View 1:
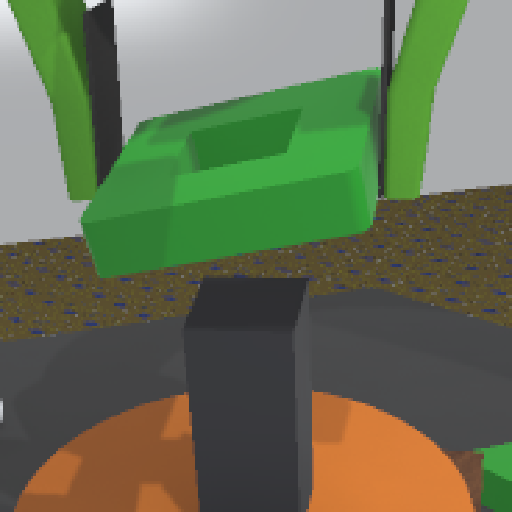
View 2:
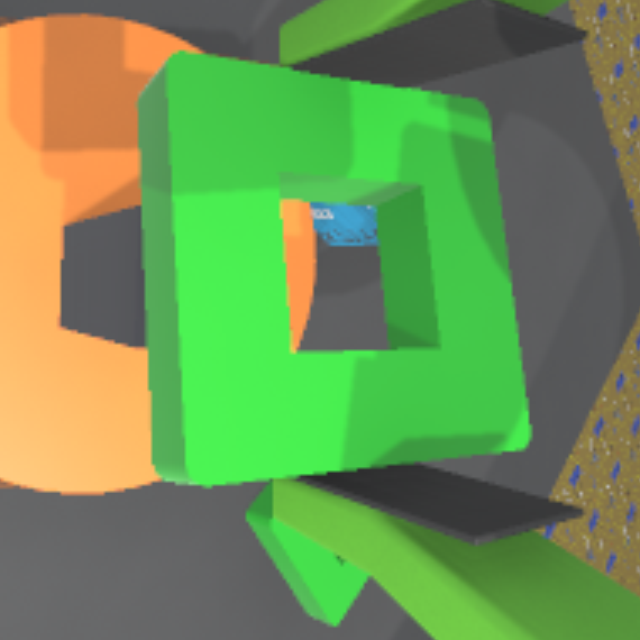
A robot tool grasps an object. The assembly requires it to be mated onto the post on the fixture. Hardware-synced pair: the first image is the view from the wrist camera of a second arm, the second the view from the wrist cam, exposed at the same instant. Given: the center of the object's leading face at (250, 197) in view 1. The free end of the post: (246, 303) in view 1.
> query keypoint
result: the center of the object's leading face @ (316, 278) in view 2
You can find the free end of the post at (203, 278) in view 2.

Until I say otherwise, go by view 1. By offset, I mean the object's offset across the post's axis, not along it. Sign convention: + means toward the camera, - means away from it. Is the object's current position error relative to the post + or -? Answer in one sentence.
The error is -.

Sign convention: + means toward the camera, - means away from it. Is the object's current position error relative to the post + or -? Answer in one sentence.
The error is -.

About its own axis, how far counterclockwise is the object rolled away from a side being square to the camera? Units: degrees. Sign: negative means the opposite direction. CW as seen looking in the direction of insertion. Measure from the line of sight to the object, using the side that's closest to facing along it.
-15

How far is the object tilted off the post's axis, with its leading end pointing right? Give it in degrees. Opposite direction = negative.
11

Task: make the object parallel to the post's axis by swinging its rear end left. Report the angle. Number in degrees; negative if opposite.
-11

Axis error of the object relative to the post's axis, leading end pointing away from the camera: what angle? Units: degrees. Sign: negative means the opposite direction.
-2

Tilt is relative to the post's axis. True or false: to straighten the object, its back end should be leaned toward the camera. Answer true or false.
true

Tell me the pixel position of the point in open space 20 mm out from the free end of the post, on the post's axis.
(242, 225)

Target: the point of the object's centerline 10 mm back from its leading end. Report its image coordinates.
(239, 157)

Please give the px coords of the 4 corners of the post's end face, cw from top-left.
(204, 276), (308, 278), (293, 332), (182, 329)

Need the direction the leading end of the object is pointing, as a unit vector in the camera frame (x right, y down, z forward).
[0.30, 0.78, 0.54]

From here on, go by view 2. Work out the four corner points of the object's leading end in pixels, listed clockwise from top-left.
(135, 86), (438, 127), (475, 448), (152, 484)

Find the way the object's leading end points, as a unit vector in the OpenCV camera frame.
[-0.46, 0.20, 0.87]

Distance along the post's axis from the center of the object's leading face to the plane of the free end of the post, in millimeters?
21.1 mm

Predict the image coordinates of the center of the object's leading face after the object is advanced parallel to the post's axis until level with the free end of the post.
(261, 278)

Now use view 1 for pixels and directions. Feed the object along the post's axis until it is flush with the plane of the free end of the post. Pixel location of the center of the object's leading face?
(254, 278)
